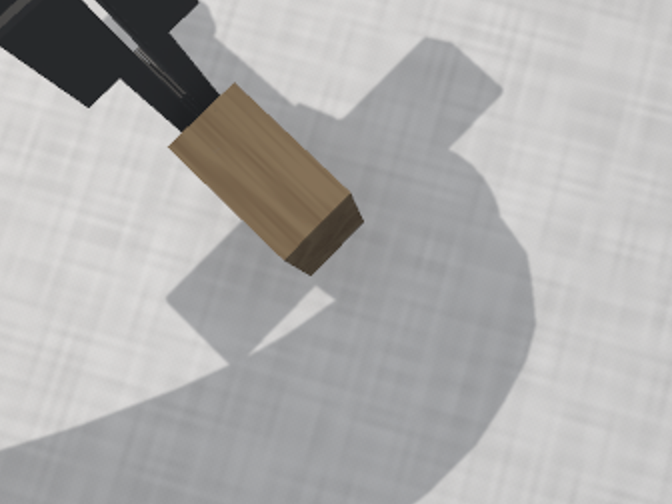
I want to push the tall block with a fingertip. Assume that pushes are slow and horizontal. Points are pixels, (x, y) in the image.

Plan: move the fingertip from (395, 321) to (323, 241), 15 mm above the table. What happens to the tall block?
It slides along with almost no turn.
